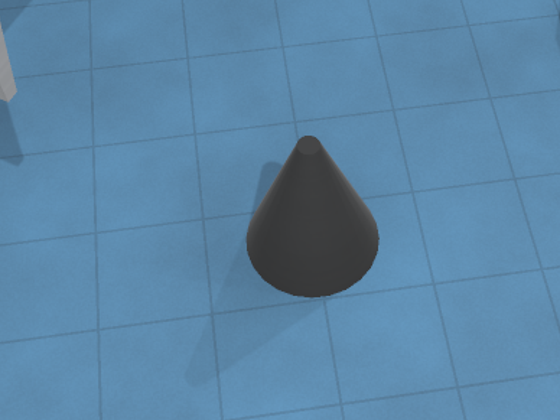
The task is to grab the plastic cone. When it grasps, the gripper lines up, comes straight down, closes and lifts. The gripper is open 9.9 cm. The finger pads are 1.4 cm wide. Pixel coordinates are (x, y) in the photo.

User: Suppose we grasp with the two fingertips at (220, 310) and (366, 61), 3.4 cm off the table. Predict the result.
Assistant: It's held firmly, and lifts cleanly.
